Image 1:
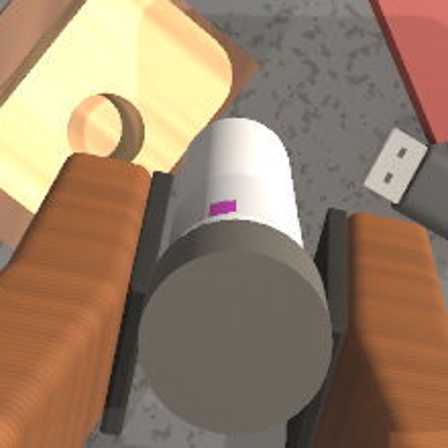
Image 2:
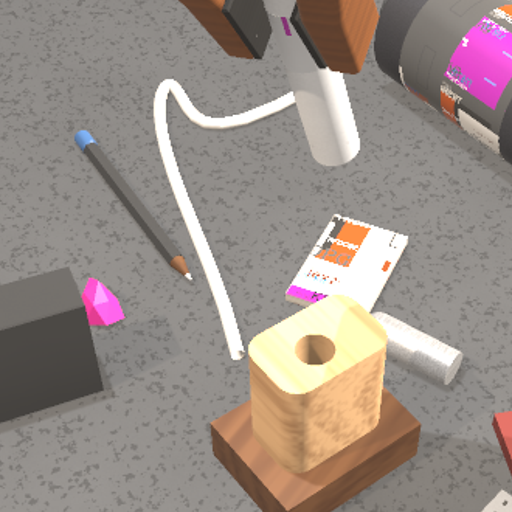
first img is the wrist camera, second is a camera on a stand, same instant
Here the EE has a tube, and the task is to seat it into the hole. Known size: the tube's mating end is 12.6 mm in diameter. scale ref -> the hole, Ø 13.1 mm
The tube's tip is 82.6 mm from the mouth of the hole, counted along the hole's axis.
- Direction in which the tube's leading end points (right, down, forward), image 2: [0.18, 0.54, 0.82]
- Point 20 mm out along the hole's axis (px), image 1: [122, 135]

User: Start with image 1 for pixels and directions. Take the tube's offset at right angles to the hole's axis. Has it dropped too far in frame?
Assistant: Yes

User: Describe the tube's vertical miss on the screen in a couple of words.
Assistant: Too far down
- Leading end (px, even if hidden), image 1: [236, 168]

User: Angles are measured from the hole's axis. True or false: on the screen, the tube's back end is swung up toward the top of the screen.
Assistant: False
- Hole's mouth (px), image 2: [315, 349]

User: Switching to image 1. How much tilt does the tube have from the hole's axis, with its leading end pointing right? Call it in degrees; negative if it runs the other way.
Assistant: +12
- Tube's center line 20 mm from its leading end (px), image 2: [319, 92]
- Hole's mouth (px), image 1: [106, 132]
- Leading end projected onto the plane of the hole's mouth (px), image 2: [328, 356]
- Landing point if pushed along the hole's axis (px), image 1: [134, 143]
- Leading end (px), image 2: [336, 150]
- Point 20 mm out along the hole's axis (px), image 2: [316, 306]
